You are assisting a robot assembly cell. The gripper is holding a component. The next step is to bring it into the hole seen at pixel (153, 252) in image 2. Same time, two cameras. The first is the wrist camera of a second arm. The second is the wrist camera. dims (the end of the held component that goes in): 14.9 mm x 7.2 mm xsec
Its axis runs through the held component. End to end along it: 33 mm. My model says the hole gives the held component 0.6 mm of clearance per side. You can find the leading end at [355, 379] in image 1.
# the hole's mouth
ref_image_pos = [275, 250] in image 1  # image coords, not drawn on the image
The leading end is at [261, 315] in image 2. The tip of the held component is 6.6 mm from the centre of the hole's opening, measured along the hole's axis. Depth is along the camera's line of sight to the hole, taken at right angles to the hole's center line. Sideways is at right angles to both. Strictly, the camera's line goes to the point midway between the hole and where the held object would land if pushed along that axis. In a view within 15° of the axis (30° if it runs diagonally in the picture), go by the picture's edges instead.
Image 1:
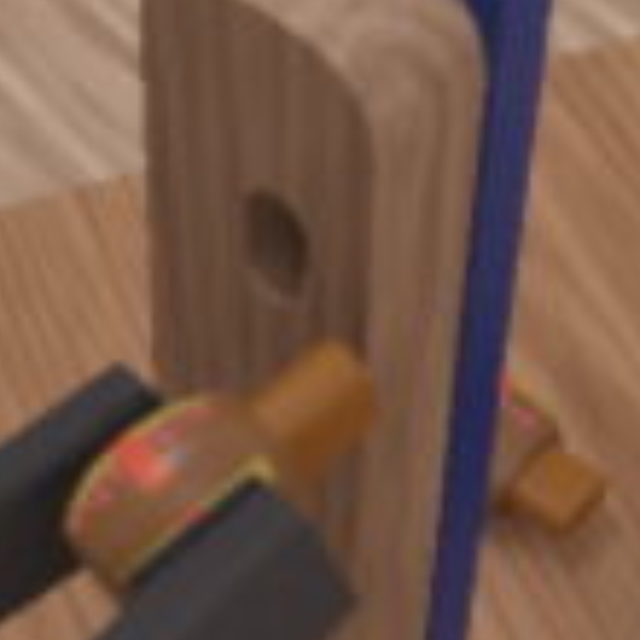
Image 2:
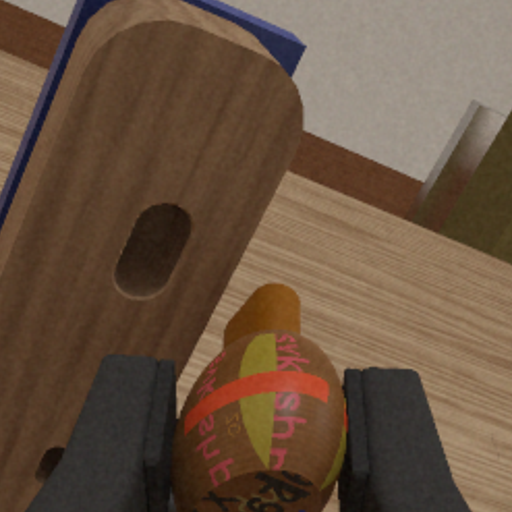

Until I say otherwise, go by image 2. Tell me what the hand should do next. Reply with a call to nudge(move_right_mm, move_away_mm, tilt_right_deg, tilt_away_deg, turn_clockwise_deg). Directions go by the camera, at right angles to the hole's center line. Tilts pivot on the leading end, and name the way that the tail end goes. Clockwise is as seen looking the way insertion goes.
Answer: nudge(-12.0, -12.5, 17, -6, -4)
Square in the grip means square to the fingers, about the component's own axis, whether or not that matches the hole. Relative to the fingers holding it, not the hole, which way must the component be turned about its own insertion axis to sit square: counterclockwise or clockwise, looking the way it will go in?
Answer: Counterclockwise
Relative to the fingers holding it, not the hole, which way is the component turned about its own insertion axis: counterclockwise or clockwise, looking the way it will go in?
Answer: Clockwise
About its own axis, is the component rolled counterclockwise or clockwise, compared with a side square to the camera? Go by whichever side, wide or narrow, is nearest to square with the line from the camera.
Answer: Clockwise
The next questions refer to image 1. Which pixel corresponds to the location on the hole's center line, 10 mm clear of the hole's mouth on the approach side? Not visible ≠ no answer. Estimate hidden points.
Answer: [211, 302]
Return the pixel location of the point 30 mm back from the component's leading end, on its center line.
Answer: [130, 565]
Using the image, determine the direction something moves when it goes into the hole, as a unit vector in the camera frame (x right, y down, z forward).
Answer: [0.63, -0.58, 0.52]
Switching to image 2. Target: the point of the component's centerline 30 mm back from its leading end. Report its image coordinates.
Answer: [254, 493]
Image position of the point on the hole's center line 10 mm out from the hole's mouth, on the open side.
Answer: [162, 288]
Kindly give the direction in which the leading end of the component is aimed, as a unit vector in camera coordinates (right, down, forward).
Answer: [0.06, -0.59, 0.81]
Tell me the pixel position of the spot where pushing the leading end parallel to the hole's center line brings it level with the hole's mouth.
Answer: [251, 291]
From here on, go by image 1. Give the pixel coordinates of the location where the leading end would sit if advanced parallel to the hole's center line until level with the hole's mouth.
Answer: [397, 343]
